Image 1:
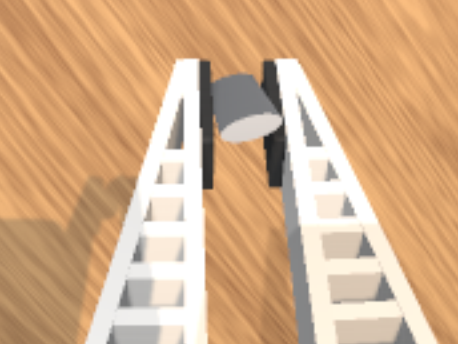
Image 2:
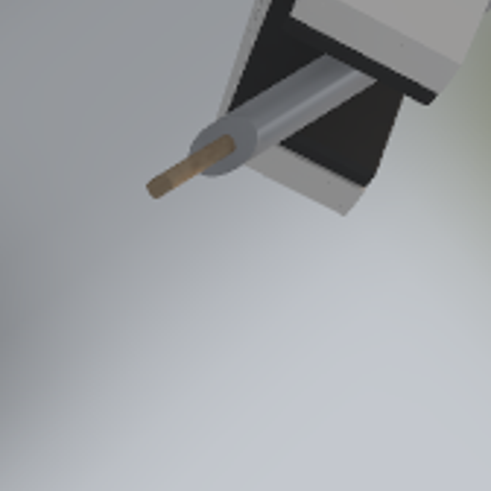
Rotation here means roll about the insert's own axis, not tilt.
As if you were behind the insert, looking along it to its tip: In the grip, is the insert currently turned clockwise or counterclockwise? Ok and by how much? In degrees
15° counterclockwise

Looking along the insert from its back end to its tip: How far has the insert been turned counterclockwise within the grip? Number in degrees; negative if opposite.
15

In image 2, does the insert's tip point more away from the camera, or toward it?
Toward

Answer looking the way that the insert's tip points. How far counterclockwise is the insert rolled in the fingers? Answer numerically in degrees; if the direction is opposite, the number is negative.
15
